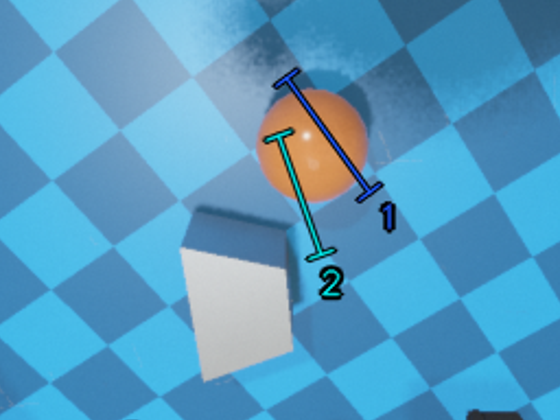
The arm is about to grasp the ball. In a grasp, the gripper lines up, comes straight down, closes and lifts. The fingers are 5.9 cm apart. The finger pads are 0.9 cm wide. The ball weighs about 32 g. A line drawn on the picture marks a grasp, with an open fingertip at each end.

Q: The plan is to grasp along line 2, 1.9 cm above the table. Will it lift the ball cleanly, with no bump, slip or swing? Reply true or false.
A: false
